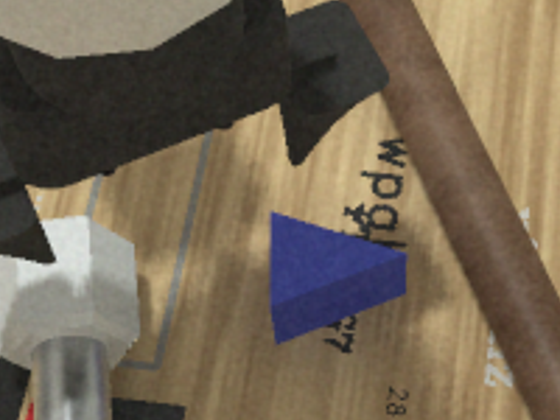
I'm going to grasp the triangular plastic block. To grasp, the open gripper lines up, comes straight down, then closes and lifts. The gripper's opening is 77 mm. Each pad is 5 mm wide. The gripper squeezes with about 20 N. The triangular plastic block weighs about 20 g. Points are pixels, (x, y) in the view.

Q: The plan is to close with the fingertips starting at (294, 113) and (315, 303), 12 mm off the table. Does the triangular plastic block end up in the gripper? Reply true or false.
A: false
